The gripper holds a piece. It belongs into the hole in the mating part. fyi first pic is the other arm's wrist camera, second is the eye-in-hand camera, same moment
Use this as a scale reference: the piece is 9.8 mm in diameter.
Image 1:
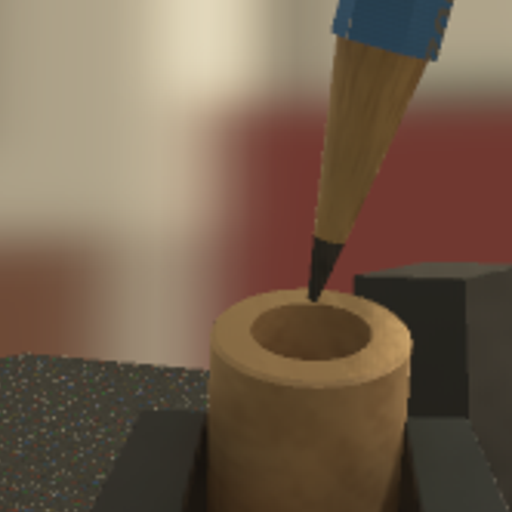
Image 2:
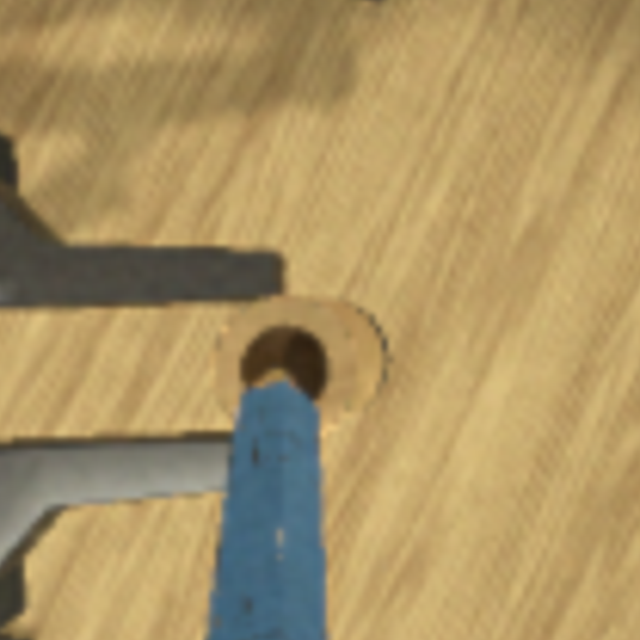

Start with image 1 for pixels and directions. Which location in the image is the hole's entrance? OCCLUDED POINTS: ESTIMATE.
[311, 330]
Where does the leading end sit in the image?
[312, 299]
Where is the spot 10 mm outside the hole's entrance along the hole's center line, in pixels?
[316, 224]
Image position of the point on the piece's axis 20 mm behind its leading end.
[372, 84]
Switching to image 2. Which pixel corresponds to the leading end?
[278, 369]
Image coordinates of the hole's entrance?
[284, 369]
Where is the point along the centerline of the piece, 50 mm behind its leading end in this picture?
[271, 500]
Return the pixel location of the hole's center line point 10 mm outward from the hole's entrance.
[274, 372]
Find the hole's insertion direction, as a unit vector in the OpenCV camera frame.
[0.08, 0.05, 1.00]
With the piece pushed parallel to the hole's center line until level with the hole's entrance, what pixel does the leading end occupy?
[281, 369]
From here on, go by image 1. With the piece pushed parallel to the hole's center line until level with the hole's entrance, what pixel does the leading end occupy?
[310, 332]
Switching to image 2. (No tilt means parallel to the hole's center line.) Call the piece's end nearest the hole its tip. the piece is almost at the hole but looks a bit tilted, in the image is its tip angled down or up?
its tip is angled up.
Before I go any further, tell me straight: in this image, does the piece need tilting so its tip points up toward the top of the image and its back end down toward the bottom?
No
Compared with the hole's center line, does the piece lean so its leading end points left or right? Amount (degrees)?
Left, 6.5°
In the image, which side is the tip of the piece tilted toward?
Left
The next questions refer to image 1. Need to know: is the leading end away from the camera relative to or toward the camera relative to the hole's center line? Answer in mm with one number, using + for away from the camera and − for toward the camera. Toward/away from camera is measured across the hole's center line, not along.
0
